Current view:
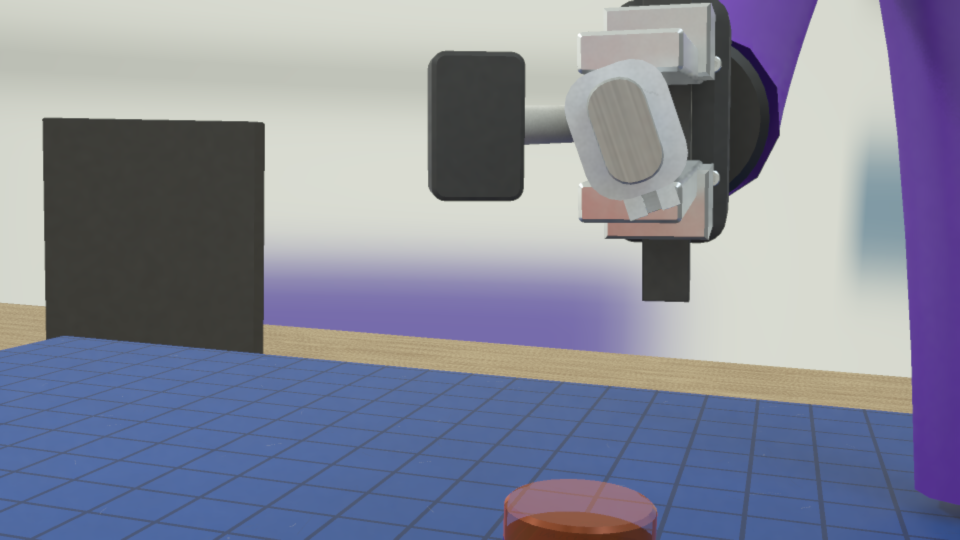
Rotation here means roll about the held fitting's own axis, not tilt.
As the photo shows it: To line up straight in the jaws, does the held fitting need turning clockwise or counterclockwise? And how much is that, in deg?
Clockwise, 19 degrees
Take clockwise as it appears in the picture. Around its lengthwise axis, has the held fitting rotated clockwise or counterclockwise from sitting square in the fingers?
Counterclockwise
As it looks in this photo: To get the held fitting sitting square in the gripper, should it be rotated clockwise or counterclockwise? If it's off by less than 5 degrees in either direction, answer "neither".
Clockwise
